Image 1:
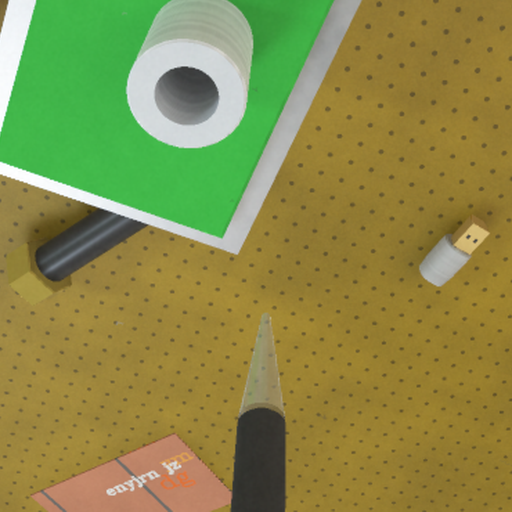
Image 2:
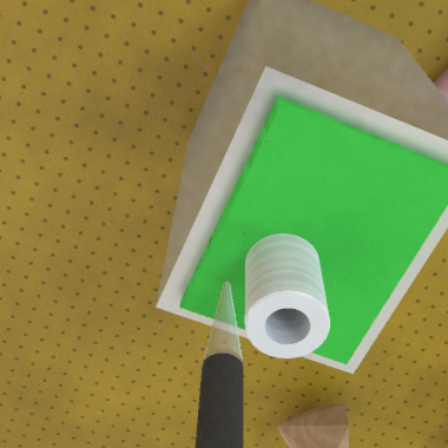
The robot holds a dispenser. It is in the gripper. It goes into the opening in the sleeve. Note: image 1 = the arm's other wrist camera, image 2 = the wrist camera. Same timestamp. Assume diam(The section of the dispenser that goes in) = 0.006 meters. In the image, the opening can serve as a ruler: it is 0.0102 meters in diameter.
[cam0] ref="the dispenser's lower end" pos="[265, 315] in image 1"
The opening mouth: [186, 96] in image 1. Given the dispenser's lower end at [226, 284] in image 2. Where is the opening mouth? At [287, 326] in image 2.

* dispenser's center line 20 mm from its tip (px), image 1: [261, 421]
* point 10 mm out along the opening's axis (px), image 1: [178, 125]
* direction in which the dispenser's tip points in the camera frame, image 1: [0.01, -0.49, 0.87]
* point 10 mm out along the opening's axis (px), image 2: [290, 358]
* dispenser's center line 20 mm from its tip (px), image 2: [222, 366]
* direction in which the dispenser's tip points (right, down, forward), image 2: [0.01, -0.41, 0.91]
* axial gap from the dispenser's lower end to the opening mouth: 20.5 mm
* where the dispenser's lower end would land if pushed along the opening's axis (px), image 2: [229, 223]
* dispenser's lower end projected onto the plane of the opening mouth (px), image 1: [269, 236]
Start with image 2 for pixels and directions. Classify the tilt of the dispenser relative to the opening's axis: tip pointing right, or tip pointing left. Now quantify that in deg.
0 degrees
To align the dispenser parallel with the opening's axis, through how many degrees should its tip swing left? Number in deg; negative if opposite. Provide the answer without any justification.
0
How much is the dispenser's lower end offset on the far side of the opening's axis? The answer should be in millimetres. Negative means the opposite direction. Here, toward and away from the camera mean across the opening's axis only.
-27.1
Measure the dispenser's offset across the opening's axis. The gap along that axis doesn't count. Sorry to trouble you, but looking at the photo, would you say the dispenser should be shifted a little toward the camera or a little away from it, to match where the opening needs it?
away
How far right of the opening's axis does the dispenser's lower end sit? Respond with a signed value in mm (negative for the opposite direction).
-11.7
